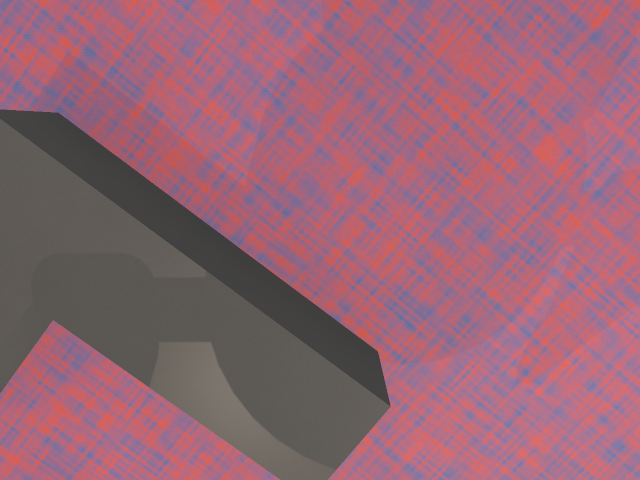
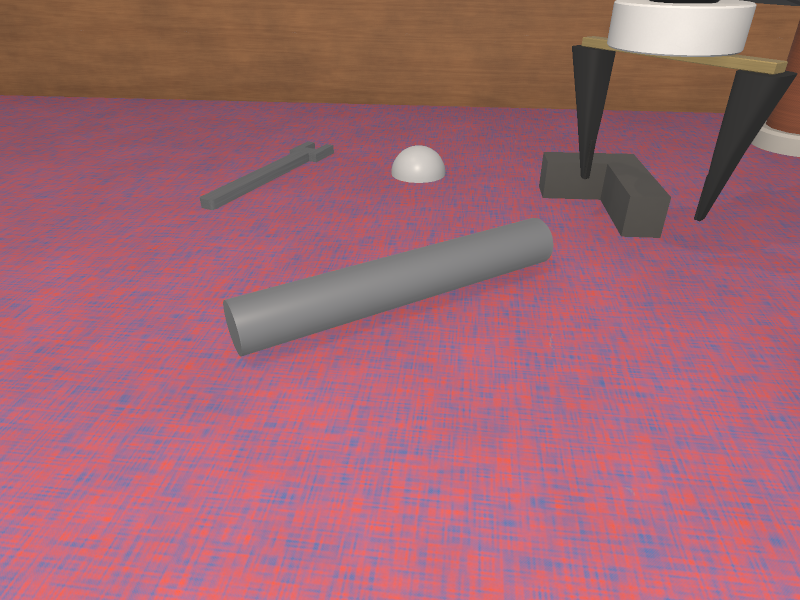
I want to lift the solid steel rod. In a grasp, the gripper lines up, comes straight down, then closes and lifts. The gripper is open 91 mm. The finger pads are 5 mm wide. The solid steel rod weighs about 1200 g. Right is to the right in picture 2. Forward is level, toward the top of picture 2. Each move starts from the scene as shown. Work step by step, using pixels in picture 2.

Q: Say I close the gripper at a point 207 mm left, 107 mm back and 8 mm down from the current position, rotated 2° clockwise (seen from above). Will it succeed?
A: Open fingertips: [302, 251] and [371, 322]
Their height above the table: 24 mm
Way in: clear.
The fingers overlap it by 7 mm from their tips.
They meet a corner or a slope.
That's too steep for friction to hold.
Answer: No.

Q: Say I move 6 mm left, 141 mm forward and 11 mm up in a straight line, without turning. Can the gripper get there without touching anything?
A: Path of the gripper's tip: [637, 197] to [577, 129]
Height above the table: 32 mm to 43 mm
Nothing is in the way.
Answer: Yes.

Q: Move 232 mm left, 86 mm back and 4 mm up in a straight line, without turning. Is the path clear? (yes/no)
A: Path of the gripper's tip: [637, 197] to [293, 247]
Height above the table: 32 mm to 36 mm
Nothing is in the way.
Answer: yes
